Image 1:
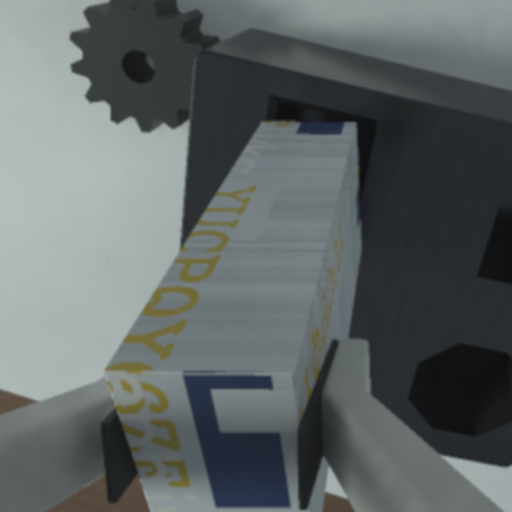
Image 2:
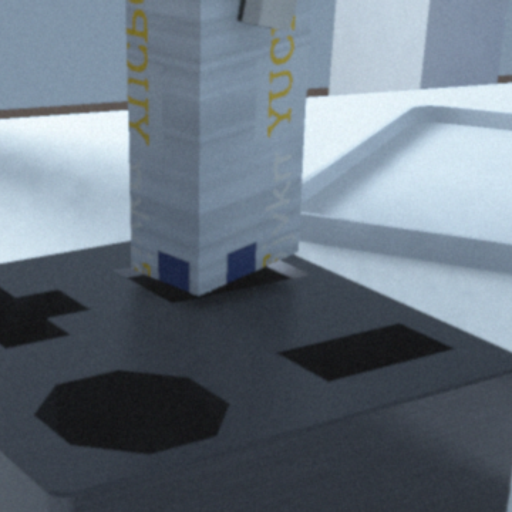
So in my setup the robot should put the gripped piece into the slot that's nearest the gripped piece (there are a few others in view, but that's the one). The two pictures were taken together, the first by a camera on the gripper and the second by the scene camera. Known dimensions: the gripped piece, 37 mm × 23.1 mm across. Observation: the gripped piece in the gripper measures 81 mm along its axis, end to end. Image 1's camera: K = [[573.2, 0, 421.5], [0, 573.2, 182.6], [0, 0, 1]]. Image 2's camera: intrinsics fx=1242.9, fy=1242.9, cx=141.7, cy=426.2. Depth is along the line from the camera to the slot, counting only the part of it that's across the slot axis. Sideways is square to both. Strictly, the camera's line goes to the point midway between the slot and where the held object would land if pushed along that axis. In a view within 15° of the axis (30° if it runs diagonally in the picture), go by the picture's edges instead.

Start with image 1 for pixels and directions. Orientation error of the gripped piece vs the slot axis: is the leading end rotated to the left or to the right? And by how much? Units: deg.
left, 4°
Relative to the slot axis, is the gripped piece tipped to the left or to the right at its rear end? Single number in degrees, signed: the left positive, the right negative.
-4
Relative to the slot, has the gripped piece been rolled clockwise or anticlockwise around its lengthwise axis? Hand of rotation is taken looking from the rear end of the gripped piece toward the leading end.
anticlockwise
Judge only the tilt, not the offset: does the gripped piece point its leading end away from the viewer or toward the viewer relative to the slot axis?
toward
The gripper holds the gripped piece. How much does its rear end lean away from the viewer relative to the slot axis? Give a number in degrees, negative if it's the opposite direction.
3
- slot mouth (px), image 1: [311, 181]
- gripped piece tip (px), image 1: [314, 188]
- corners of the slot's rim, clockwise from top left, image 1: [275, 103], [369, 125], [342, 251], [257, 232]
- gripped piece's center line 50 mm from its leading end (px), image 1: [272, 317]
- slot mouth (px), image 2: [211, 272]
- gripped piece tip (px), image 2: [215, 260]
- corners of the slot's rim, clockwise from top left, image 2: [123, 270], [244, 248], [299, 273], [174, 299]
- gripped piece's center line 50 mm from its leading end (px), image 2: [219, 60]
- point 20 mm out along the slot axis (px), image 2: [214, 195]
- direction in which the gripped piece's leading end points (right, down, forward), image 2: [0.02, 0.86, 0.51]
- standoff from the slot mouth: 3.5 mm
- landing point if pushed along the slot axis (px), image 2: [215, 274]
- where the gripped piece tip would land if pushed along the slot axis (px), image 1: [317, 182]
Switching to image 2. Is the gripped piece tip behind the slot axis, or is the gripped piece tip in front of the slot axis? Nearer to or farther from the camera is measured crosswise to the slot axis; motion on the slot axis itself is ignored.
in front
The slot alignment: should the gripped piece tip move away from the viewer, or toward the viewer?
away
